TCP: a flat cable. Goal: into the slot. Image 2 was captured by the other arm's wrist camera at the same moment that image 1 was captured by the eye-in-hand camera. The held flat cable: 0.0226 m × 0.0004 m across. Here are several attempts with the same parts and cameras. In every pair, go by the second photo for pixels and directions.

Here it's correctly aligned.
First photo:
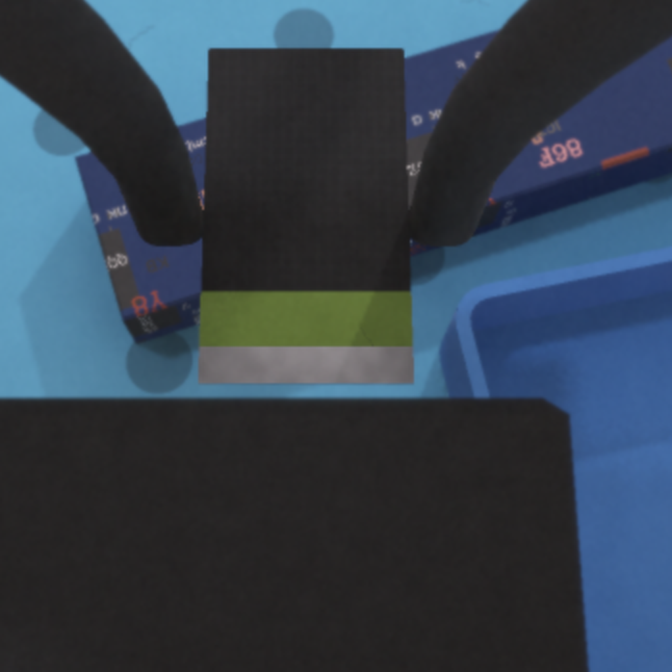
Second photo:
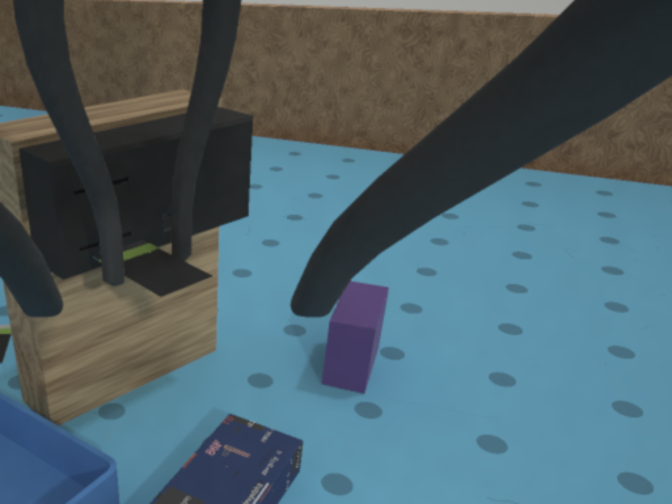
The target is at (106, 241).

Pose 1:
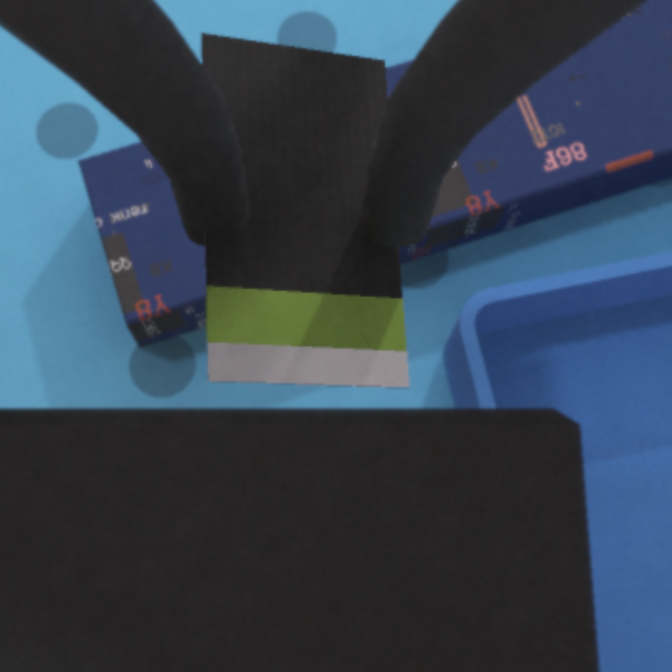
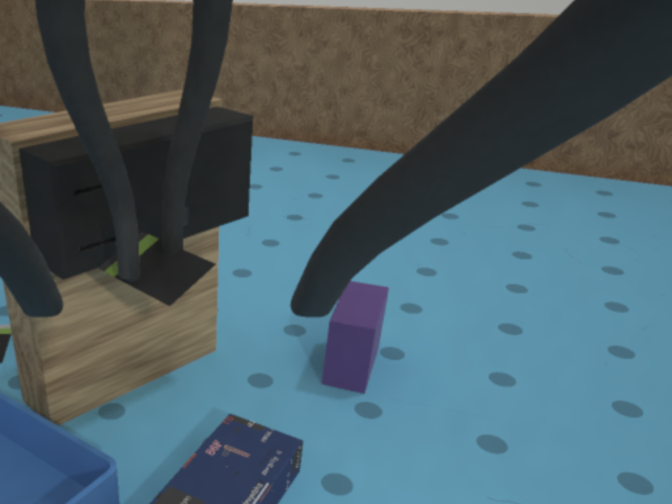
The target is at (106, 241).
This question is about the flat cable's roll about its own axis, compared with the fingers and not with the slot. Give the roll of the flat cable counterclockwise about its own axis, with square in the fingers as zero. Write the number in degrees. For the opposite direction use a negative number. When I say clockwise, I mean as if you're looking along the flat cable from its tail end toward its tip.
21
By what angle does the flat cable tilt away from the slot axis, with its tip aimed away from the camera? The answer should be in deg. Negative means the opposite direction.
-2
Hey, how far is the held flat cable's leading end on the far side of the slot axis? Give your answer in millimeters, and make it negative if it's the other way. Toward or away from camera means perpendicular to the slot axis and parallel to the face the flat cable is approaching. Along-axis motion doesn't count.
0.3
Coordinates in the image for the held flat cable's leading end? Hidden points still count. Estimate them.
(120, 249)
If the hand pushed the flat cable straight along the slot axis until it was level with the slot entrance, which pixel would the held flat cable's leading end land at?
(106, 242)
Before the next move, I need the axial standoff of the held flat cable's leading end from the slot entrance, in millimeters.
8.9 mm

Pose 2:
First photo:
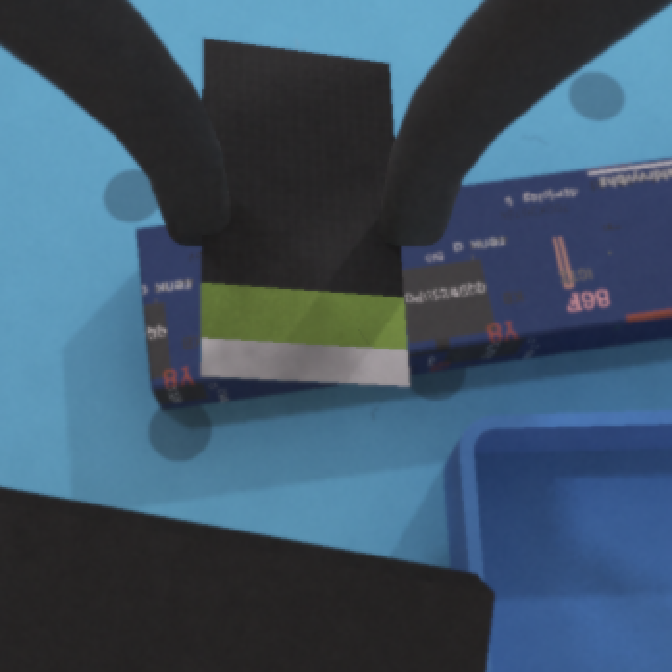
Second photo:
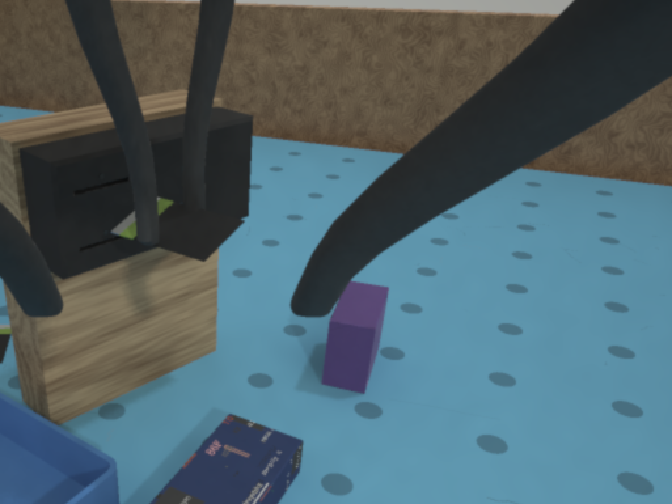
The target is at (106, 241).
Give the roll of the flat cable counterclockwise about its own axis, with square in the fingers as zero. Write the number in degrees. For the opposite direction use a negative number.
17
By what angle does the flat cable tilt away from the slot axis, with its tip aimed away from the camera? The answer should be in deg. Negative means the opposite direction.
-9
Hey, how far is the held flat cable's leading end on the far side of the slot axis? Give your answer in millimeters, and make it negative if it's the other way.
-10.0
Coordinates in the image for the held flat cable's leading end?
(132, 213)
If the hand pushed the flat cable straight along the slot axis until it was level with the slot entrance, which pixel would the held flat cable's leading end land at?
(102, 199)
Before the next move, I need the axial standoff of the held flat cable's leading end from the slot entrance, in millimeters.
18.1 mm
